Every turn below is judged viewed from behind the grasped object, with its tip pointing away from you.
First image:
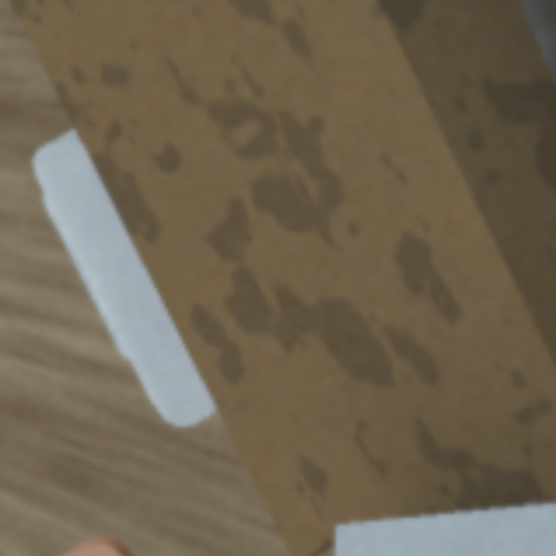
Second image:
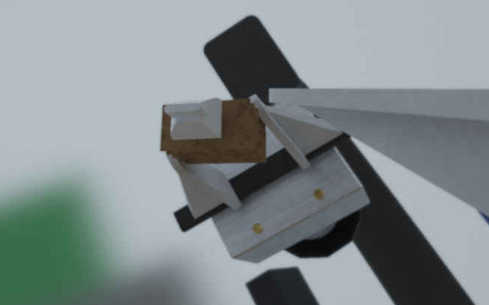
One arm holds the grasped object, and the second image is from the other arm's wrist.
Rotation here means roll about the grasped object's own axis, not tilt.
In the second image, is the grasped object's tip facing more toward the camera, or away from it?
toward
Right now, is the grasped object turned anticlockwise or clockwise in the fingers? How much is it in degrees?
30° anticlockwise
